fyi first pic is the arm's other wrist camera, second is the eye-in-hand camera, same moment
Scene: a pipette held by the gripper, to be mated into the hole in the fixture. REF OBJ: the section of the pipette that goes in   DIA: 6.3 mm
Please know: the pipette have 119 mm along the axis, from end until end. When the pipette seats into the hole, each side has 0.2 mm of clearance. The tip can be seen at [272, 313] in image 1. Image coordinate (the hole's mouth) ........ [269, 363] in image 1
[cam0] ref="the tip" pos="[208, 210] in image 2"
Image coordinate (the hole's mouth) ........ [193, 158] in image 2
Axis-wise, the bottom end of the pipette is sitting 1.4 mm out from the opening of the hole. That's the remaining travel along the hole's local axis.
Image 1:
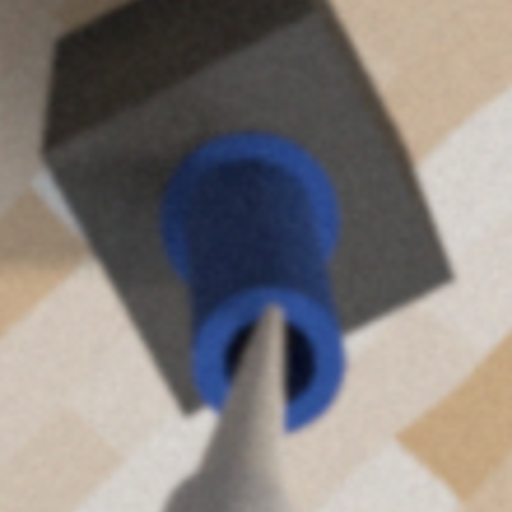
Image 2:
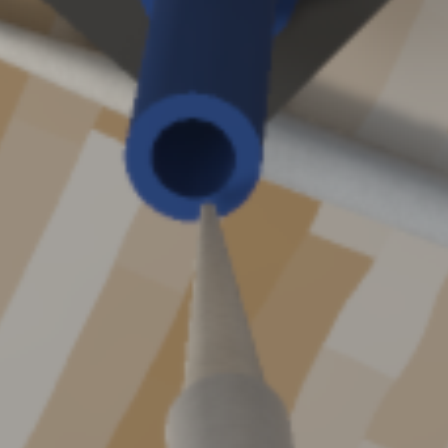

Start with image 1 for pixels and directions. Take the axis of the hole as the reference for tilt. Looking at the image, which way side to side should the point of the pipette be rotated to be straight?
Left
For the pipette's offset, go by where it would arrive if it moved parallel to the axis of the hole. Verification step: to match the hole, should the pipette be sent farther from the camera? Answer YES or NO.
YES
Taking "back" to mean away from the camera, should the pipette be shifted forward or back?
back
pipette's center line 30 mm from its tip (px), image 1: [245, 451]
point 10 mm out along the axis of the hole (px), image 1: [275, 402]
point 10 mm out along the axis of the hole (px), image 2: [186, 207]
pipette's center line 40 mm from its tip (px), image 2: [225, 405]
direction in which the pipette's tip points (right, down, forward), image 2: [-0.08, -0.43, 0.90]
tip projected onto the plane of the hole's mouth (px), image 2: [209, 203]
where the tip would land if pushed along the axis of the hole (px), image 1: [272, 308]
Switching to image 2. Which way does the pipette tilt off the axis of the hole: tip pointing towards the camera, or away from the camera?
away
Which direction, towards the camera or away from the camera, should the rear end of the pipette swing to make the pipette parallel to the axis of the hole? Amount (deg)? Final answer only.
away, 4°
